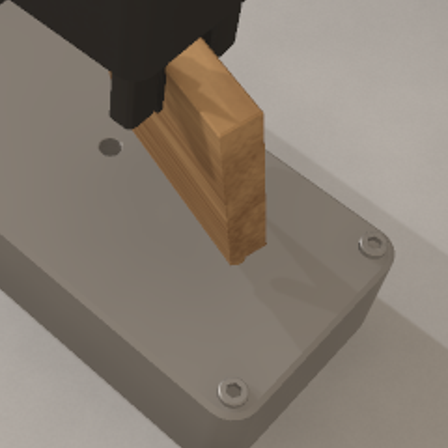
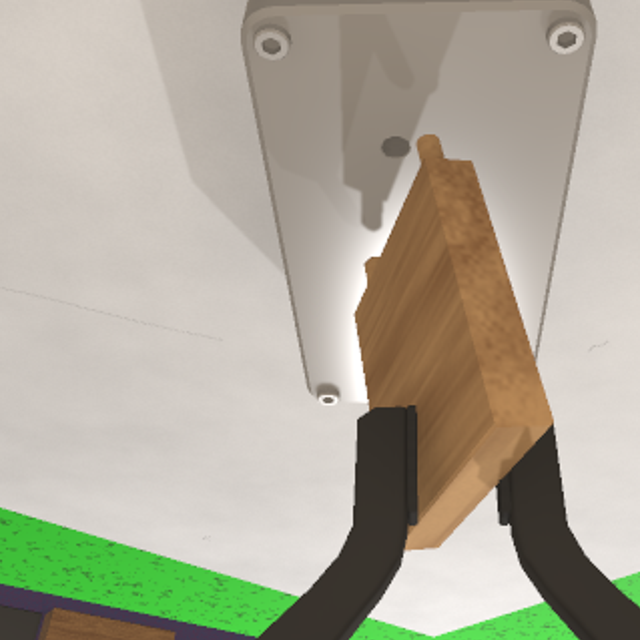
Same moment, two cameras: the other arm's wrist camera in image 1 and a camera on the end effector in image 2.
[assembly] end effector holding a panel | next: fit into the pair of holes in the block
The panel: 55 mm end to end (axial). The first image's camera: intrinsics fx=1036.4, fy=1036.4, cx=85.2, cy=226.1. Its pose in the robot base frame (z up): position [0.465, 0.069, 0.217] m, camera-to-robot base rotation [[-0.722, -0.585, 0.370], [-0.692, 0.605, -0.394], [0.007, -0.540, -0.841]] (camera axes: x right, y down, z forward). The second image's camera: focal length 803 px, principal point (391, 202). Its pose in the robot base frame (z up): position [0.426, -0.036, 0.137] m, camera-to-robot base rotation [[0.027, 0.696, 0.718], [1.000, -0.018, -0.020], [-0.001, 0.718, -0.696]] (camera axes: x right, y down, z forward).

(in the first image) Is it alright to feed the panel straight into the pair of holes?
No. Swing the panel's back end 9° right and 5° away from the camera, pivoting on its leading end. Turn it 18° counterclockwise, as seen from its back end. Shift the panel 0.54 cm left and 0.40 cm away from the camera. Then push it straight in.
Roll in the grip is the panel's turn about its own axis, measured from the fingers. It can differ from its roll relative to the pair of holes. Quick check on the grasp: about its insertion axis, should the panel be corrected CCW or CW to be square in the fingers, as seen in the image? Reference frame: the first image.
CCW
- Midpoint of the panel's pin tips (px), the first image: (191, 197)
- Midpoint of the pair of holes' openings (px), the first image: (167, 190)
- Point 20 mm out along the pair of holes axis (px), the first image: (174, 134)
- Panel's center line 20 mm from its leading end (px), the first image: (184, 146)
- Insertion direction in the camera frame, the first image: [-0.01, 0.54, 0.84]
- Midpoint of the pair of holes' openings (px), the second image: (397, 213)
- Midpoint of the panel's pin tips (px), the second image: (398, 205)
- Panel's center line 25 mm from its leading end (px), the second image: (423, 318)
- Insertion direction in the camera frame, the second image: [0.00, -0.72, 0.70]
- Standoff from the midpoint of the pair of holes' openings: 0.43 cm
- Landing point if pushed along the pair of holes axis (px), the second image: (398, 189)
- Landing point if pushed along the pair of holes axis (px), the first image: (189, 208)
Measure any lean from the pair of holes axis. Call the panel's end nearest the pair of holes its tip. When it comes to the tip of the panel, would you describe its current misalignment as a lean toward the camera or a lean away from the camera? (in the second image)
Toward
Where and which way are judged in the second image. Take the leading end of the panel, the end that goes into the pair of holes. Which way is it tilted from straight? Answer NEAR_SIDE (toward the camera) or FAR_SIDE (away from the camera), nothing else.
NEAR_SIDE
